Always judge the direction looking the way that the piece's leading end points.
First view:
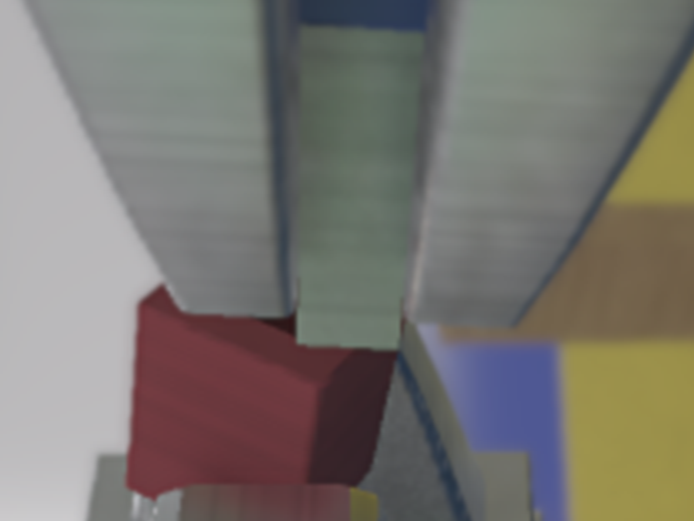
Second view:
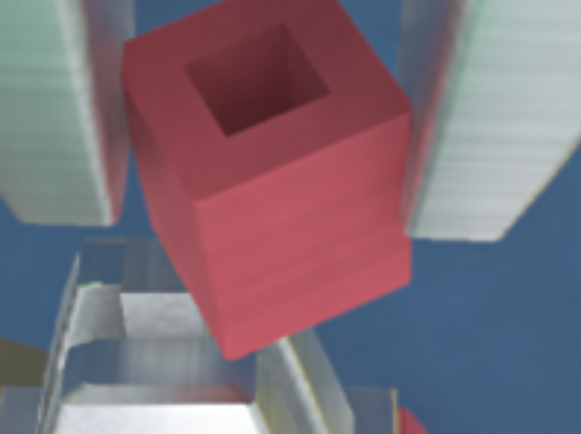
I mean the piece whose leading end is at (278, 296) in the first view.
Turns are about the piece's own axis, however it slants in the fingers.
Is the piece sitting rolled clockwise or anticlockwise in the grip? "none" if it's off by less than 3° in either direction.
anticlockwise
